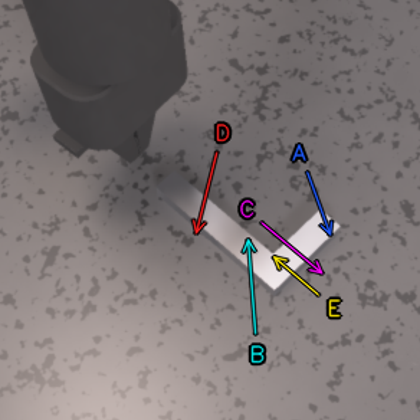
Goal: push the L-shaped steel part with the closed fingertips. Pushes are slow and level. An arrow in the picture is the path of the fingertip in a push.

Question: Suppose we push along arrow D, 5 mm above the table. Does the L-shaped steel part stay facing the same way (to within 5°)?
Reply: No

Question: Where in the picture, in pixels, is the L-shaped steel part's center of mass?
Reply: [247, 235]

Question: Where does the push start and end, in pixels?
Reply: From [216, 152] to [196, 232]
